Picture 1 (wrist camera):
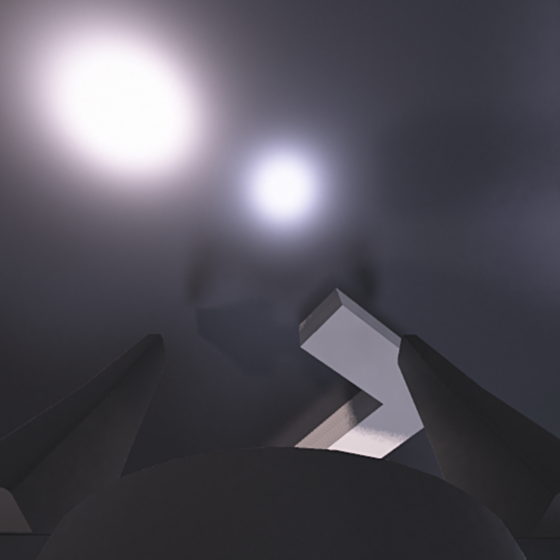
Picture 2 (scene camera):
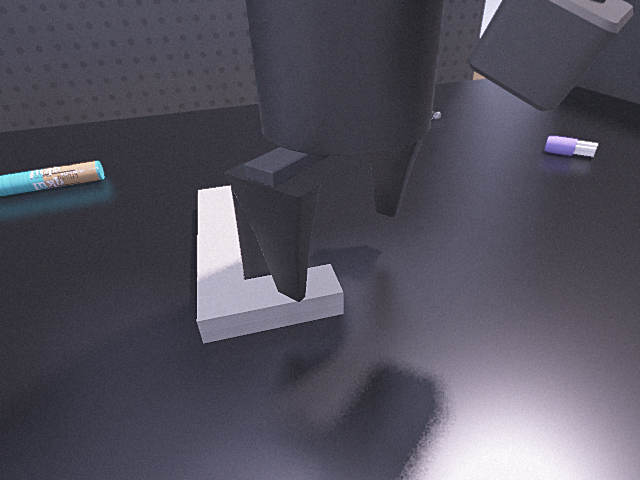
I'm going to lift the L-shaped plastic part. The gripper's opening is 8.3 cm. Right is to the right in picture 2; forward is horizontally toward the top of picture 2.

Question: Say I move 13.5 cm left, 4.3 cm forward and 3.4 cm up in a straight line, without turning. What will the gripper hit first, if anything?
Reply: Nothing
